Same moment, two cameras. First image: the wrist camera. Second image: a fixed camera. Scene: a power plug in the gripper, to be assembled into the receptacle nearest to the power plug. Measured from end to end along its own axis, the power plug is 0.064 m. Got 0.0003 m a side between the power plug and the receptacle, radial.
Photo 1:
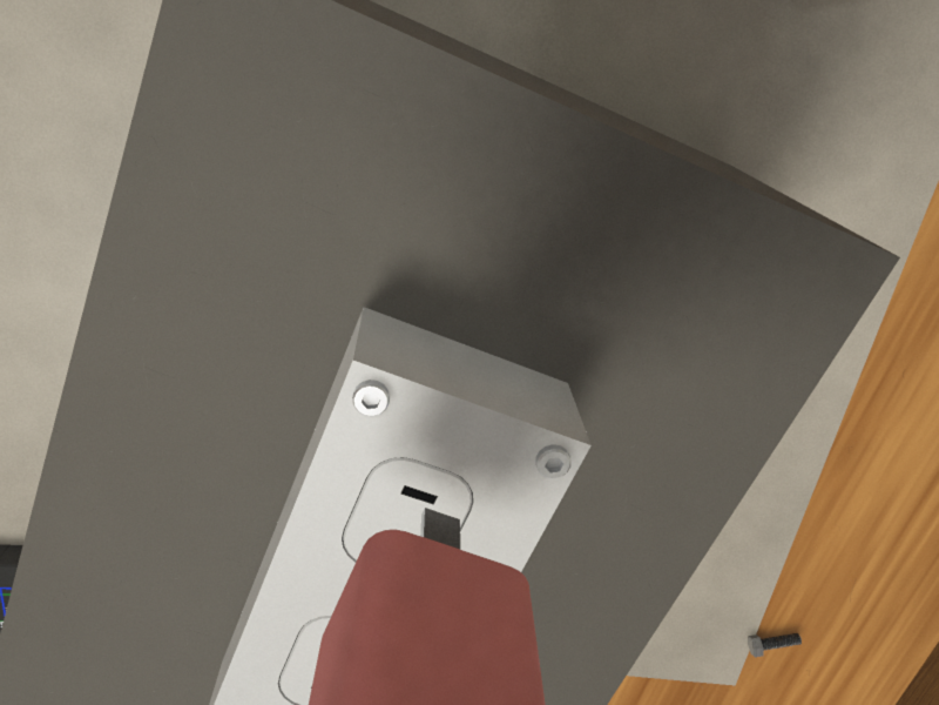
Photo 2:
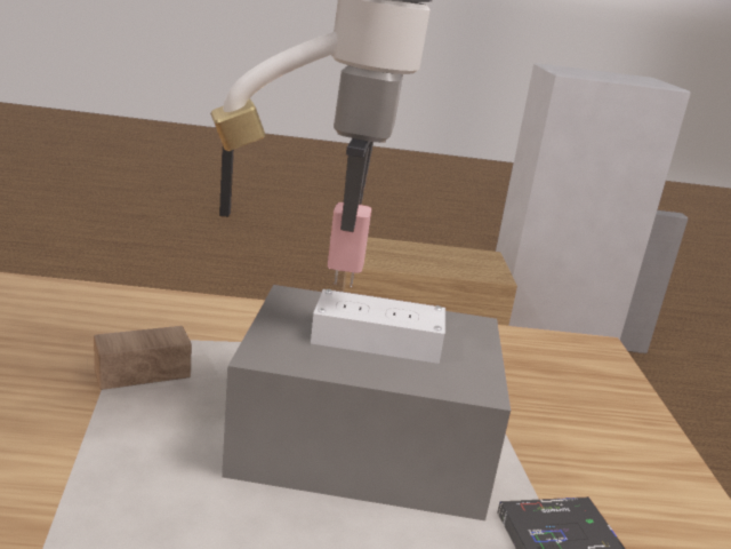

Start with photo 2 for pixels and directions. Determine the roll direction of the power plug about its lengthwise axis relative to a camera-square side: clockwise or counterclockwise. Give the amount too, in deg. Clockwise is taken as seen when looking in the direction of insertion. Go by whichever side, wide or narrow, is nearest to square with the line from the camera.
Hard to tell from this view: probably between 10 degrees clockwise and 21 degrees counterclockwise. I'd look again from closer, or from another side.

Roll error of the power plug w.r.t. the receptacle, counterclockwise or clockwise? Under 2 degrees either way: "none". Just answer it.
none

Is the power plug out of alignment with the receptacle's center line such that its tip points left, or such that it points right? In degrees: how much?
left, 1 degree

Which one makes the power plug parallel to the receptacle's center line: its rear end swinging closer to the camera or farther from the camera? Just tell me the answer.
farther

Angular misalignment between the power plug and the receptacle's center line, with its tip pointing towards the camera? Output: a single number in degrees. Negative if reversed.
-2

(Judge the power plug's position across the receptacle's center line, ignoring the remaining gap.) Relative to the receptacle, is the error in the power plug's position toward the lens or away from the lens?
Away from the lens

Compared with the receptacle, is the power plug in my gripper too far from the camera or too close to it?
It's too far from the camera.

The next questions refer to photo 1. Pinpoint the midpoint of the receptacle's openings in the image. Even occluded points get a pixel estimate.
[407, 520]

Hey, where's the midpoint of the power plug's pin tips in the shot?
[426, 544]

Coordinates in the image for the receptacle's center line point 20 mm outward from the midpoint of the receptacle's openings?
[404, 589]

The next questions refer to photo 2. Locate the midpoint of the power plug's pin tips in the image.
[343, 284]

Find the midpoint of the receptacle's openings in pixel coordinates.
[352, 307]

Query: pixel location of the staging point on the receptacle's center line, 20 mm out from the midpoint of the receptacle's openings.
[355, 285]

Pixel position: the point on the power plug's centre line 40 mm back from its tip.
[349, 238]

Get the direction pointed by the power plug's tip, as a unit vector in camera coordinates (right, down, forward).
[-0.13, 0.91, 0.40]

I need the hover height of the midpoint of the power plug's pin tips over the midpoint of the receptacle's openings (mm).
19.2 mm

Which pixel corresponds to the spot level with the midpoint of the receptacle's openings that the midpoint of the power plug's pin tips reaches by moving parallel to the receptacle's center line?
[340, 305]

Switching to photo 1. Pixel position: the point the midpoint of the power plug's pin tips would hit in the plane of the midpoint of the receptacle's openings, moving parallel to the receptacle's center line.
[426, 481]
